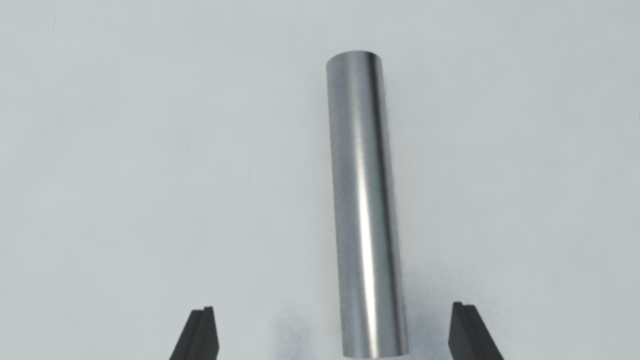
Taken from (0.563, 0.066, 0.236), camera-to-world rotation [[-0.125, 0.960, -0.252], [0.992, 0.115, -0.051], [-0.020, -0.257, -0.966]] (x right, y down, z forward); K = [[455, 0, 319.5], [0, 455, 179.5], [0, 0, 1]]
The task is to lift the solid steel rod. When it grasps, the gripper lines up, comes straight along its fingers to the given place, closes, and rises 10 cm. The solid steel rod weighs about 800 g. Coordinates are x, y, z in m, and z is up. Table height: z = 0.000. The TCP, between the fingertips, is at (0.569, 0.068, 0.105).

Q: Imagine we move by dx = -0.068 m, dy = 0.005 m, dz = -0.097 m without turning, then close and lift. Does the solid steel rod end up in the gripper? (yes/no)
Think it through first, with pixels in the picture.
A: Open fingertips: (294, 180) and (417, 177)
Their height above the table: 0.008 m
Way in: clear.
The fingers overlap it by 0.035 m from their tips.
Width at the pads: 0.029 m
Once gripped, the pads press on it head-on.
Weight: about 800 g
Center of mass: (363, 197)
The pads can hold that.
Answer: yes

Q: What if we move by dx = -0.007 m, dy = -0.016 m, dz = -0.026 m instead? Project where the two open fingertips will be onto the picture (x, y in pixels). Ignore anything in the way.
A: (193, 293) and (383, 290)

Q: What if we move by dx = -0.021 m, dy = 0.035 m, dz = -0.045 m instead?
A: (345, 273) and (515, 270)
